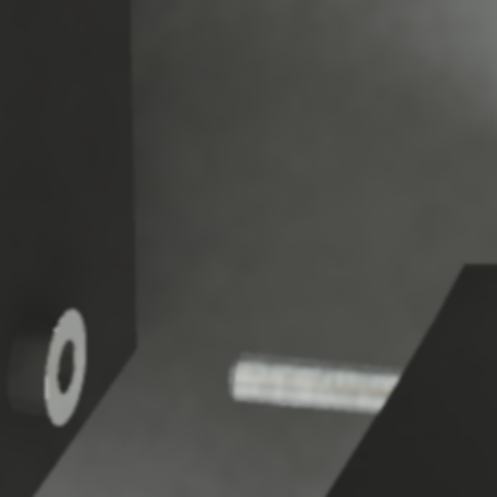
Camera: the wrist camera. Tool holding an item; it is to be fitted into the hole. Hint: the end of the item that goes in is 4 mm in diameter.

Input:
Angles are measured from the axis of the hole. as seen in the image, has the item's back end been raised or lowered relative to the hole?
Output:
it's been lowered.

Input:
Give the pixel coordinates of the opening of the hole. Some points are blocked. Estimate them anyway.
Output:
(66, 366)

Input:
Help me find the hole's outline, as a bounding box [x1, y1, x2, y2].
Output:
[56, 339, 75, 394]

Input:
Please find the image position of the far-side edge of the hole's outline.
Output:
(74, 367)

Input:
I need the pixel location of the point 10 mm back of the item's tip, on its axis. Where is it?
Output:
(350, 387)

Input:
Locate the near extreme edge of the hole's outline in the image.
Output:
(57, 366)

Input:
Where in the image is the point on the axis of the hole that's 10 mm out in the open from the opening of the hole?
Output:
(185, 371)

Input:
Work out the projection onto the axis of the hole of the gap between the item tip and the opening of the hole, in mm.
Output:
14 mm

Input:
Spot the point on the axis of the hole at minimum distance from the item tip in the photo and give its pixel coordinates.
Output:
(232, 373)

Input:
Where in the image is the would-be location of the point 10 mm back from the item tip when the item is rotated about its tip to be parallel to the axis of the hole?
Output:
(351, 379)

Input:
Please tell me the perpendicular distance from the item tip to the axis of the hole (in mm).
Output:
0 mm
